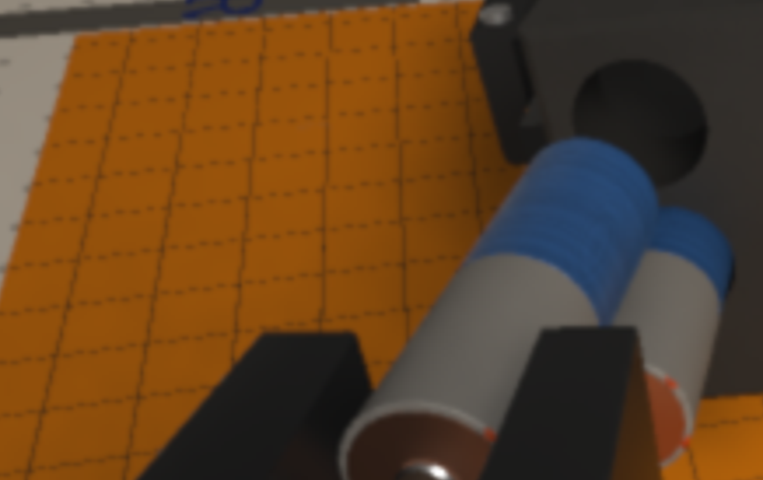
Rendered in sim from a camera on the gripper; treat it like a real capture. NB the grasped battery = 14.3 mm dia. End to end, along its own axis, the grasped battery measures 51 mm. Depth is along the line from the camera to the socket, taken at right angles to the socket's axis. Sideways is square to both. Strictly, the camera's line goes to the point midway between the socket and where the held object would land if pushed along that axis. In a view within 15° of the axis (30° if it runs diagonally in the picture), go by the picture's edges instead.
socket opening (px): (640, 125)
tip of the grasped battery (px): (591, 202)
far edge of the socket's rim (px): (615, 181)
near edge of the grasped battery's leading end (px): (616, 145)
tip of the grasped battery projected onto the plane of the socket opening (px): (622, 134)
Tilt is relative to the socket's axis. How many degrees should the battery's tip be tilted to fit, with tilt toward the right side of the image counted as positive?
-2°
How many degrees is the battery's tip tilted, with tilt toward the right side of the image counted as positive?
2°
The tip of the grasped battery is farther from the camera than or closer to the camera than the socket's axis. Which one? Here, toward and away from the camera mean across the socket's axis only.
farther
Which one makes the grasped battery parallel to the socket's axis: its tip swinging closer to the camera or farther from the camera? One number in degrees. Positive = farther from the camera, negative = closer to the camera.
1
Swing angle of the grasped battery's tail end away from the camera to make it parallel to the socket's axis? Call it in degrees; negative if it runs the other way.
-1
